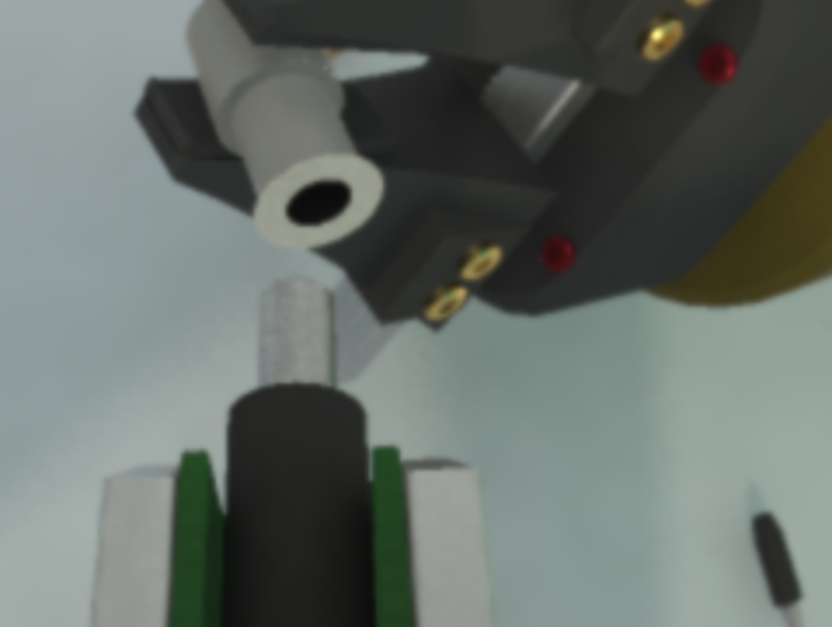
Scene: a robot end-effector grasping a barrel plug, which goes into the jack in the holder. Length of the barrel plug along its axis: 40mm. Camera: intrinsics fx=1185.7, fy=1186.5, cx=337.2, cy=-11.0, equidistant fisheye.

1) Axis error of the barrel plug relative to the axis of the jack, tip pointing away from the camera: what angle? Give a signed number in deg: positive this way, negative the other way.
5

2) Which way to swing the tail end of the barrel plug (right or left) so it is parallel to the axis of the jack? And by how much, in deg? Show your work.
Tip at (296, 292)
20 mm back along its center line: (297, 536)
If it were straight, that would be at (389, 524)
The difference has a component of 88.2 px left
At about 15.58 px/mm, that's 88.2 / 15.58 = 5.7 mm
Its tail end leans asin(5.7 / 20) = 17° that way, so its tip points right
=> 17° right

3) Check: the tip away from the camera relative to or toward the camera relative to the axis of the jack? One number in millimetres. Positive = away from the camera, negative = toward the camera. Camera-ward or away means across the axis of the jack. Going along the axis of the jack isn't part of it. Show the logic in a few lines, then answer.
Tip at (296, 292), jack at (319, 202)
Gap along the axis ≈ 15.2 mm
Pushed straight in, it lands at (242, 150)
Its miss has a component of 77.2 px toward the camera
Scale that way ≈ 7.55 px/mm
Offset = 77.2 / 7.55 = 10.2 mm
=> -10.2

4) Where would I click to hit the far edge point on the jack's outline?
(326, 222)

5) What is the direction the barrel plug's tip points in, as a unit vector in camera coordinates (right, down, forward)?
[-0.03, -0.62, 0.78]

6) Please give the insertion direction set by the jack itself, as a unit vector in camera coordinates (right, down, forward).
[-0.32, -0.60, 0.74]
